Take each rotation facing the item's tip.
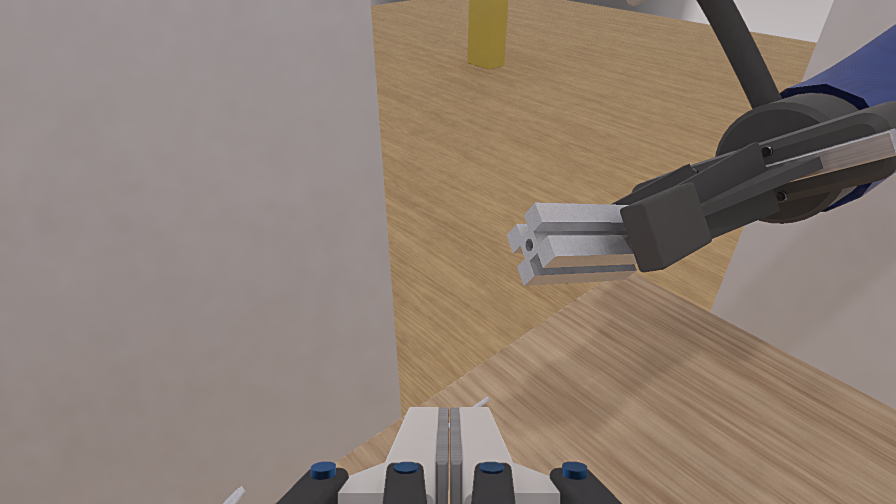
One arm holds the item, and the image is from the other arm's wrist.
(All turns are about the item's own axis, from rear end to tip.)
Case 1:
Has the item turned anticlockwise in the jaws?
Yes
